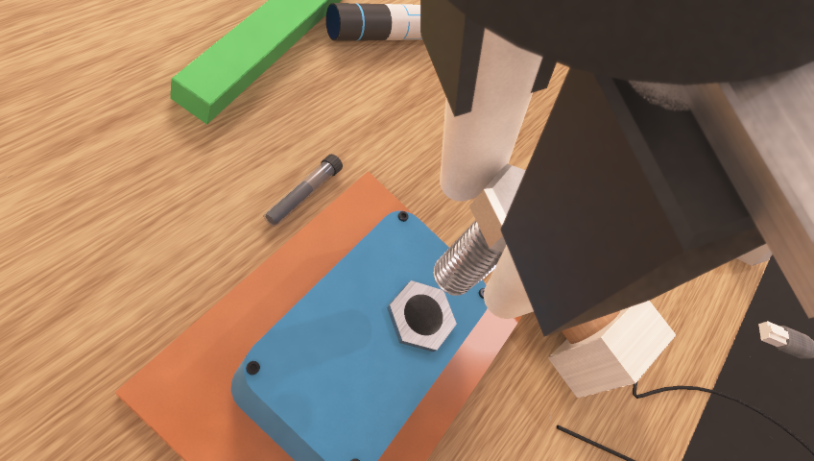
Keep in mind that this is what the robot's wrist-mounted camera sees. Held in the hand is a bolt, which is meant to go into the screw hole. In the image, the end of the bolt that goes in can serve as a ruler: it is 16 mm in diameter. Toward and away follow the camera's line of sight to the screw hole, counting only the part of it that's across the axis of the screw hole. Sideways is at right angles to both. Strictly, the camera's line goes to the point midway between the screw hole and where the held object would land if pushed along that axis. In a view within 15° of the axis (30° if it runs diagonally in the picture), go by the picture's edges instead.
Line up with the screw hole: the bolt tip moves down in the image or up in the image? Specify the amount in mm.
down, 5.5 mm
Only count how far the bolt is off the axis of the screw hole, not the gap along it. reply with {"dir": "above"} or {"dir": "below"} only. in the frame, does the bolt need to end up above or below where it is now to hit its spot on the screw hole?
{"dir": "below"}
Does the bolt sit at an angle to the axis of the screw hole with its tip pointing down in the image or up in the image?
down
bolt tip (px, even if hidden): (451, 276)
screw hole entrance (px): (423, 314)
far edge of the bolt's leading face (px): (464, 267)
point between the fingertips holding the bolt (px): (493, 235)
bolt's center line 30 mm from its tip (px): (491, 238)
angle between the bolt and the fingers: 26°
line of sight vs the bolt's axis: 36°
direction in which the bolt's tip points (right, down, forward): [-0.36, 0.47, 0.80]
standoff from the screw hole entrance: 30.0 mm
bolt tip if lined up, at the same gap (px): (458, 290)
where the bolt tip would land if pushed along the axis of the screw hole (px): (418, 301)
